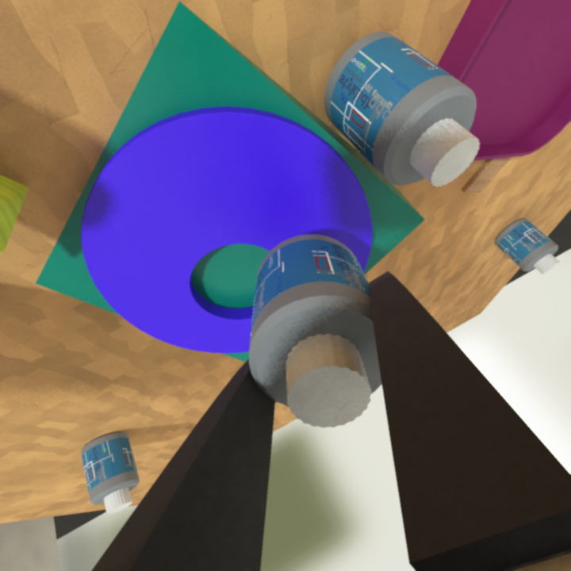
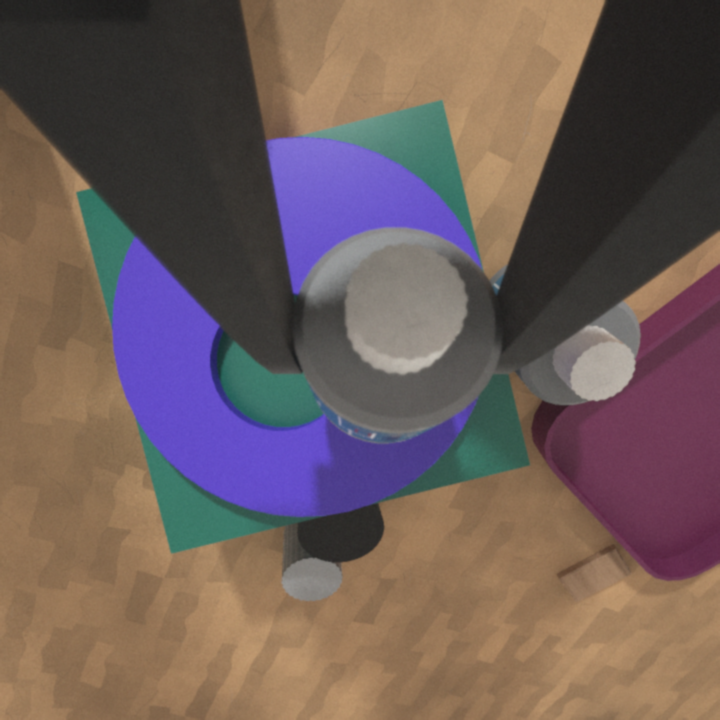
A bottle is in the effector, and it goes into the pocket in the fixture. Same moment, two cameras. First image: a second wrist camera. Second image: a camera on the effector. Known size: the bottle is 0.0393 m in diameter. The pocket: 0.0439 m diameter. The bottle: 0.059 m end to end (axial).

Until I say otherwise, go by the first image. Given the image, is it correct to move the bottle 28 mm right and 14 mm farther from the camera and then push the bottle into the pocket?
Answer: Not yet. That move goes the wrong way. Tilt the bottle's back end 6° right and 13° farther from the camera, pivoting on its leading end. Shift the bottle 28 mm left and 14 mm farther from the camera. Then slide it straight in.
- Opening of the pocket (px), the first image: [240, 284]
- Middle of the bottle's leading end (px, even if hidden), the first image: [308, 281]
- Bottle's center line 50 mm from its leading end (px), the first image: [324, 372]
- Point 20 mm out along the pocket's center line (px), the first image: [242, 316]
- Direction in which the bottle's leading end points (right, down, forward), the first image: [-0.02, -0.47, 0.88]
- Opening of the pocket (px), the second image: [279, 361]
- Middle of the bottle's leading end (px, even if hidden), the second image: [382, 370]
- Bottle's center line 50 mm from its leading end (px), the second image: [401, 316]
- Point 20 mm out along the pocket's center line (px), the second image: [268, 364]
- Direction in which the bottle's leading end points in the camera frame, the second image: [-0.02, 0.21, 0.98]
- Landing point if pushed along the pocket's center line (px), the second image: [379, 366]
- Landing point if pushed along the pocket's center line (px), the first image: [298, 248]
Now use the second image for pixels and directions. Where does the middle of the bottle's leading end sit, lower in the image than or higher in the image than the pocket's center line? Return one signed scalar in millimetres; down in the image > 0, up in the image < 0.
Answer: 2
